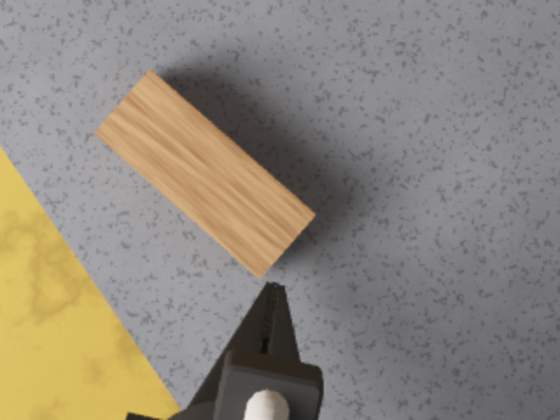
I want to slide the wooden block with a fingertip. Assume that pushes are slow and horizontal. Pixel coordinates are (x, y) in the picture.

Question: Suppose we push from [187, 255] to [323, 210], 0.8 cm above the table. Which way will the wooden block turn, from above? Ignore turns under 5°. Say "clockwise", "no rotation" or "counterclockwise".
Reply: counterclockwise
